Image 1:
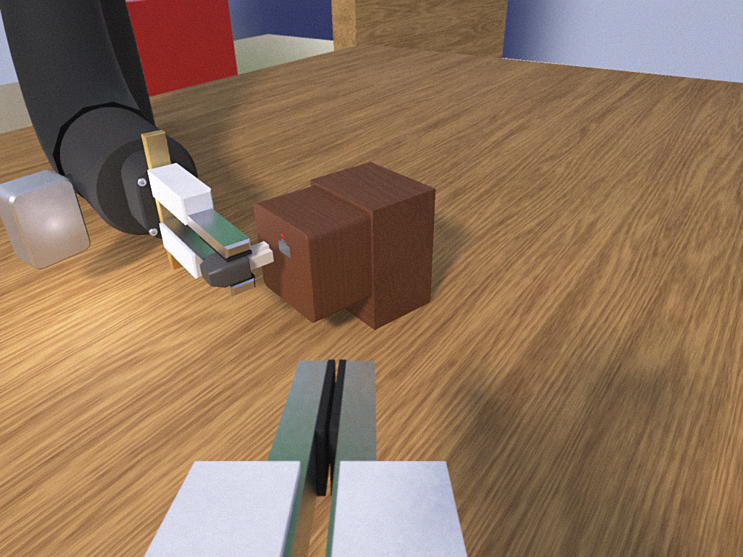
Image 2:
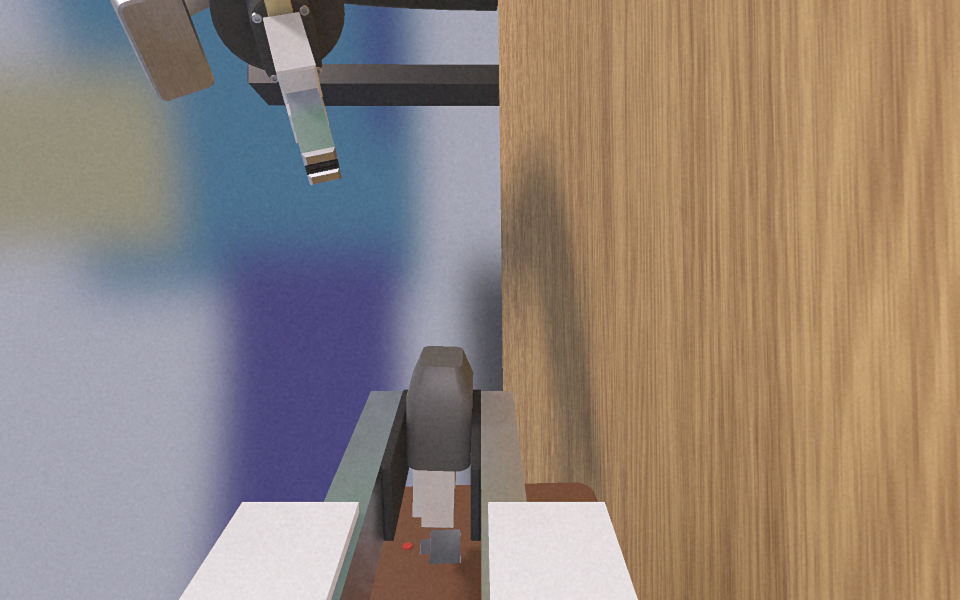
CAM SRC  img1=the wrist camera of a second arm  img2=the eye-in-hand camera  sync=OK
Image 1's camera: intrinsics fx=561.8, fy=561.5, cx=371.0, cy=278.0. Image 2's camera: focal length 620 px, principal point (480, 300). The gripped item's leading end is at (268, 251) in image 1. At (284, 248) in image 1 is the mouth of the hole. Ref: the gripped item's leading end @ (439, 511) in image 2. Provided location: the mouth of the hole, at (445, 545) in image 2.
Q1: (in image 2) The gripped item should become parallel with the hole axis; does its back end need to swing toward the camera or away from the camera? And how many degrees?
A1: 1.1 degrees away
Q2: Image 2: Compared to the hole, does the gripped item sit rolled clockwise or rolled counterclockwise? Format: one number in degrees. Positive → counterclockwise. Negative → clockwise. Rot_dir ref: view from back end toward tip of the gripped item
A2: -2.5
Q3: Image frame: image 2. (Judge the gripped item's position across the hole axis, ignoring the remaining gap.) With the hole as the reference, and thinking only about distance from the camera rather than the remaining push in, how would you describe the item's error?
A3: Closer to the camera than the target
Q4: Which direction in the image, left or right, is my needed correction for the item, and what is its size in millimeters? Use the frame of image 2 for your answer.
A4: Right, 1.2 mm
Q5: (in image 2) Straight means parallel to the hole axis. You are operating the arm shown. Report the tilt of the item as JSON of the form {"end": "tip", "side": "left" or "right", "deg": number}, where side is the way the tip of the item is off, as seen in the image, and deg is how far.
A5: {"end": "tip", "side": "left", "deg": 1.9}
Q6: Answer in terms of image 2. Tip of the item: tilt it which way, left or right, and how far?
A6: 1.9° to the right
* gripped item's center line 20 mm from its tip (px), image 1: (234, 264)
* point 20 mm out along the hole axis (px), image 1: (251, 260)
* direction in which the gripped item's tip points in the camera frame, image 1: [0.79, -0.36, 0.50]
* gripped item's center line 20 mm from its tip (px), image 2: (440, 428)
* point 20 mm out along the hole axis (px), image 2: (443, 465)
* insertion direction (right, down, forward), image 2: [0.00, 0.97, 0.26]
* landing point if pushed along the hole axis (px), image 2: (439, 549)
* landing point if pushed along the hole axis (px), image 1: (283, 246)
